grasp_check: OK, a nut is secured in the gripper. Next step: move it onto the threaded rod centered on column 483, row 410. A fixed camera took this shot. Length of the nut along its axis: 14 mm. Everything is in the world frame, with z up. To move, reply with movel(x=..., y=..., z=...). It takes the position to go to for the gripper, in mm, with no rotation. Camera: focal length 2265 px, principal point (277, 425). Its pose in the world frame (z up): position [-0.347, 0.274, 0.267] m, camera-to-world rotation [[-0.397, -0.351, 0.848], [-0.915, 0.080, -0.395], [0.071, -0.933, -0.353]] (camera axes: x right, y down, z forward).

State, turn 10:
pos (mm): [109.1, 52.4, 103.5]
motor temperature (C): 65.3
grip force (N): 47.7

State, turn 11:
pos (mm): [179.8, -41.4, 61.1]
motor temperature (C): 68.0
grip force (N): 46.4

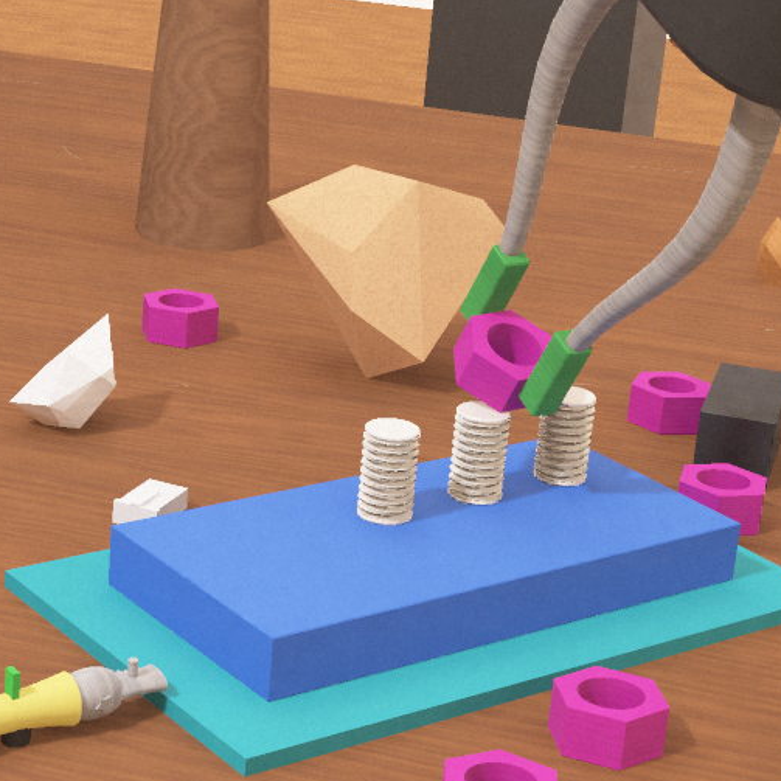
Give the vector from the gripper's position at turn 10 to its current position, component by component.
[70.7, -93.8, -42.4]
